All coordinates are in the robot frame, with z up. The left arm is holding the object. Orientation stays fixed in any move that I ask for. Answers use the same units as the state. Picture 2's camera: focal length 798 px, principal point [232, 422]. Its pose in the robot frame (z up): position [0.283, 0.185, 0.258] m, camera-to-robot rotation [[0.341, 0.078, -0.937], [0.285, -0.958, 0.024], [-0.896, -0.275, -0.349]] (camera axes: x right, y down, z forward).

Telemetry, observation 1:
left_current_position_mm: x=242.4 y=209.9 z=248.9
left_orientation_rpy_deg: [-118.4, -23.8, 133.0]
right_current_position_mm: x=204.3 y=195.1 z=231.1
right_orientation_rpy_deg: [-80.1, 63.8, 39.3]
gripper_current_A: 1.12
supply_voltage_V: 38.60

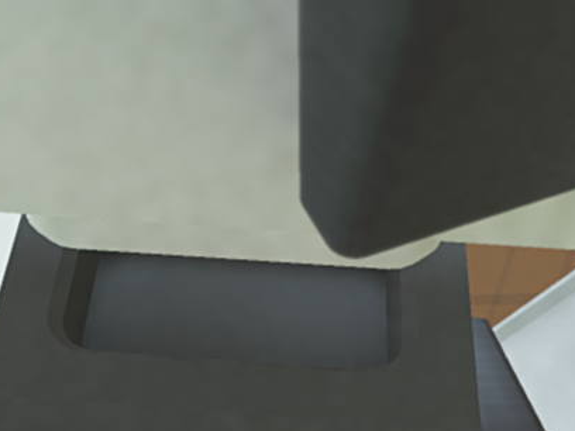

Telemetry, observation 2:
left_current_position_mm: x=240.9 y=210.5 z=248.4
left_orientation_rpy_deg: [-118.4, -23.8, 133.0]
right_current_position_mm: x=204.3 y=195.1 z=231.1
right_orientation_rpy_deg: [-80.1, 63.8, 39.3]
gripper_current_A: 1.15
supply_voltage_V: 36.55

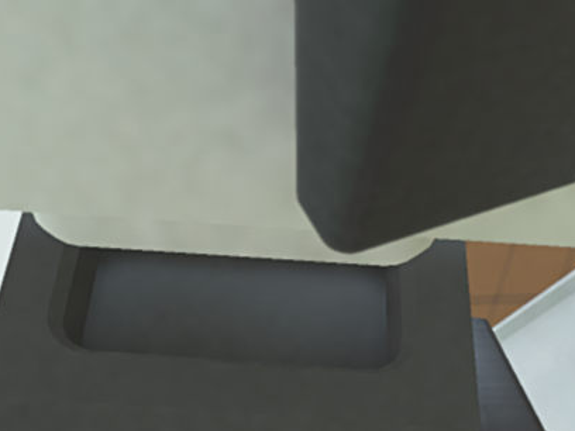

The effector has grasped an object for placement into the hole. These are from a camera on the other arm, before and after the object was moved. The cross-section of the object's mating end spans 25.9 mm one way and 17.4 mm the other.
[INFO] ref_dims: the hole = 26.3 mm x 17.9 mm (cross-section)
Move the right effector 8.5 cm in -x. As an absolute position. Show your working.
Now at x=204.3 y=195.1 z=231.1
Move by x=-85.0 y=0.0 z=0.0
x: 204.3 - 85.0 = 119.3
y: 195.1 + 0.0 = 195.1
z: 231.1 + 0.0 = 231.1
Final answer: x=119.3 y=195.1 z=231.1
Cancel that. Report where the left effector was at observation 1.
x=242.4 y=209.9 z=248.9
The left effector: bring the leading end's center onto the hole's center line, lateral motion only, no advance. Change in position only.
x=-0.1 y=0.0 z=0.1
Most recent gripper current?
1.15 A
